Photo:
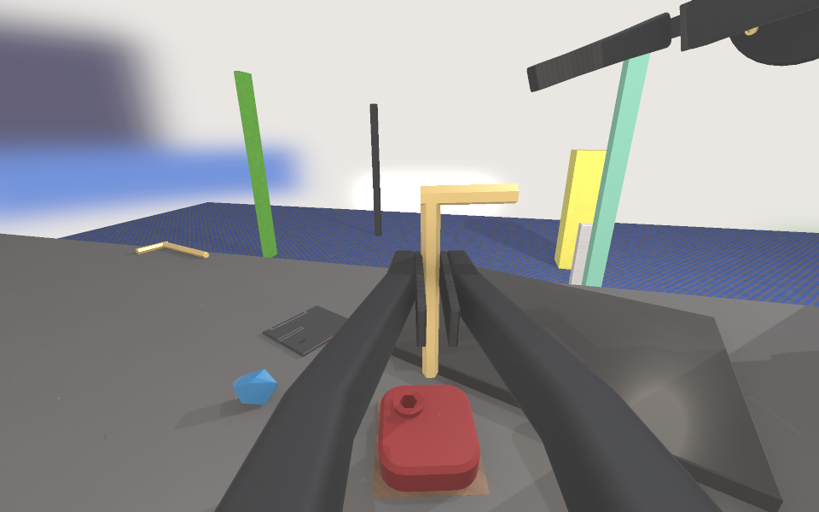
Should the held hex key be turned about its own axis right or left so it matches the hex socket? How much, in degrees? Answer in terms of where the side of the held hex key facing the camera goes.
Right, 2°
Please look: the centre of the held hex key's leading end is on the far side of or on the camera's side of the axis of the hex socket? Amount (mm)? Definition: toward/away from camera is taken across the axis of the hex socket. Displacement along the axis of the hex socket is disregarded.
Far side, 7 mm
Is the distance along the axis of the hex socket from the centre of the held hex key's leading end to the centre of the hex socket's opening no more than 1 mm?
No
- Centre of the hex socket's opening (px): x=408, y=401
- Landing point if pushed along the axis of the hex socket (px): x=429, y=389
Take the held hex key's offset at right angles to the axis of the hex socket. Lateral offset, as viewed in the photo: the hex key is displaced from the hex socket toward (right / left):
Right
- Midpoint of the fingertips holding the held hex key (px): x=430, y=265
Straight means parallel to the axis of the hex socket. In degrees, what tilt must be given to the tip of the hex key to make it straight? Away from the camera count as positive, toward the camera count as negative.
-2°
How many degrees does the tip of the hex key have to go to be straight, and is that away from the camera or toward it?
2°, toward the camera
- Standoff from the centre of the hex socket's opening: 9 mm
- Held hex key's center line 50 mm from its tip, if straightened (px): x=433, y=265
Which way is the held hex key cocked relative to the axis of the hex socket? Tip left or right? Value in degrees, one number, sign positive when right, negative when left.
1
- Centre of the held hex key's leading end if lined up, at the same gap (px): x=408, y=385
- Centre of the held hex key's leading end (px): x=430, y=373
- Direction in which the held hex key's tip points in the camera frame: [0.03, 0.89, 0.46]
